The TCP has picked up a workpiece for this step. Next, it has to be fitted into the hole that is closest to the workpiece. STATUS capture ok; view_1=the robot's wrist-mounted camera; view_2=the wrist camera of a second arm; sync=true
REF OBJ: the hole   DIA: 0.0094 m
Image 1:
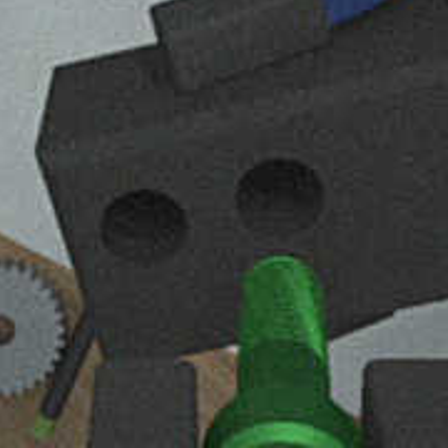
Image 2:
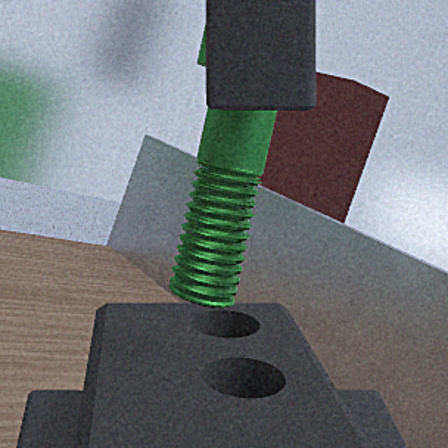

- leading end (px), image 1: [281, 293]
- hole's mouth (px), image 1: [279, 198]
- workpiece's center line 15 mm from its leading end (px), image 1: [283, 379]
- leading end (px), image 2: [201, 295]
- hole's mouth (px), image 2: [243, 376]
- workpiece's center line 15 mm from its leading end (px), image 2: [228, 168]
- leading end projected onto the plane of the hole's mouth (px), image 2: [201, 369]
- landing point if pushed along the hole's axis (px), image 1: [273, 238]
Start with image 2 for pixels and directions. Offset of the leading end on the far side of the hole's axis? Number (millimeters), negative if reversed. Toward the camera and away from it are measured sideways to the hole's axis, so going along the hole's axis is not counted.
1.1
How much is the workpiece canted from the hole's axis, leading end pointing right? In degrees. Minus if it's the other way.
-12.4
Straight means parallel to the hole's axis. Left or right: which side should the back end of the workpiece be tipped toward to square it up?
Left
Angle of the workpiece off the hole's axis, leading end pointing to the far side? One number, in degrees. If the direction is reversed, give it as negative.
-4.3
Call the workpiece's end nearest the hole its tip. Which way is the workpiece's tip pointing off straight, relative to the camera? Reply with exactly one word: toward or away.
toward
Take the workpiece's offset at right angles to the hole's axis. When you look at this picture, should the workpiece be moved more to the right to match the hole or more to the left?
right
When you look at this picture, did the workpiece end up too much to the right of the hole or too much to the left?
left
